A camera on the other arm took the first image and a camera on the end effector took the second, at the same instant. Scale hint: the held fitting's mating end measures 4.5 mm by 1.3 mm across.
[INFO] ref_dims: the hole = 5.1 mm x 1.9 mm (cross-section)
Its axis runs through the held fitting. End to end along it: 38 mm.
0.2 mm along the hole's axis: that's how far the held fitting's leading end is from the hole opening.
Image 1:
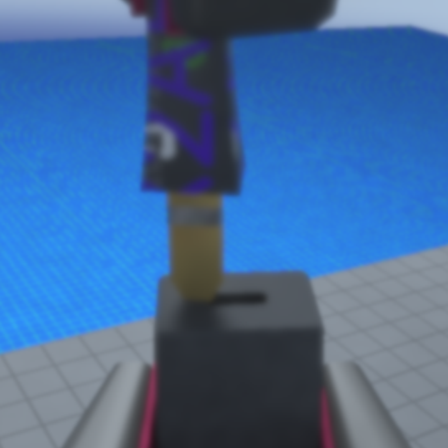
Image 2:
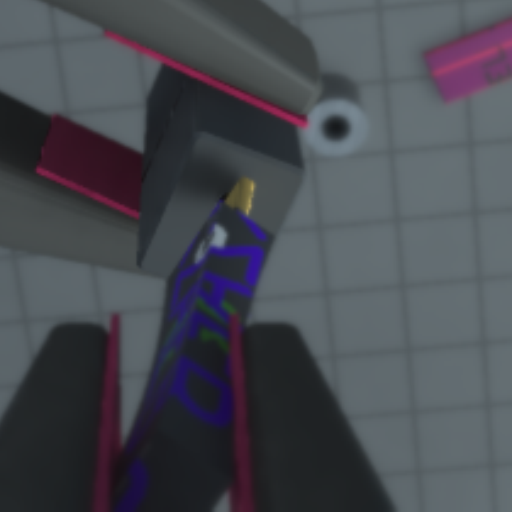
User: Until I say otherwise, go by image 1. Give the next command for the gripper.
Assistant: Swing the held fitting's tail end 10° away from the camera, pivoting on its tip. Twist it 9° counterclockwise, as seen from its tail end. Shift the held fitting 3 mm right. Then guide it straight in.
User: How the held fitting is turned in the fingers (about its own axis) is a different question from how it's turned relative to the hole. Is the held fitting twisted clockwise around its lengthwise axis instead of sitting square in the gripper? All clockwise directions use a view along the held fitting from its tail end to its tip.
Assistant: Yes
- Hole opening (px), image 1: (236, 298)
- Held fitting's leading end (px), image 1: (197, 297)
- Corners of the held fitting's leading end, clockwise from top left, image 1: (183, 293), (213, 295), (212, 300), (181, 299)
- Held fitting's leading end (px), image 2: (237, 190)
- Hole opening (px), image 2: (221, 222)
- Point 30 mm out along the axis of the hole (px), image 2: (237, 498)
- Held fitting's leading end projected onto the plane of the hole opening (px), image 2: (237, 189)
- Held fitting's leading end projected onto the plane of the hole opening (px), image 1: (197, 299)
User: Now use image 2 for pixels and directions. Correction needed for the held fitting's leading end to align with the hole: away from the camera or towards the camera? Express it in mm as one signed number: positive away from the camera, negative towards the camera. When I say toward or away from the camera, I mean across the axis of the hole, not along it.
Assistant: +3
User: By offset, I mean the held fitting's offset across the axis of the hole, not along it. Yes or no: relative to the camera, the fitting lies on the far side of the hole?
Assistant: No
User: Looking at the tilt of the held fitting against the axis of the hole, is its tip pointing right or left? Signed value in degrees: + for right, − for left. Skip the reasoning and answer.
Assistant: +9
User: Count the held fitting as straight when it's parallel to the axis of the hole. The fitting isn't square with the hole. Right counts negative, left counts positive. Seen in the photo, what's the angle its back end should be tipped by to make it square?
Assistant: -9°
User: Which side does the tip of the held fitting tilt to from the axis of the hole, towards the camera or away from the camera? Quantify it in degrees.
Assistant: 5° away
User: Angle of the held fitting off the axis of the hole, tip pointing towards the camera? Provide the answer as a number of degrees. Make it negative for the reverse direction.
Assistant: -5
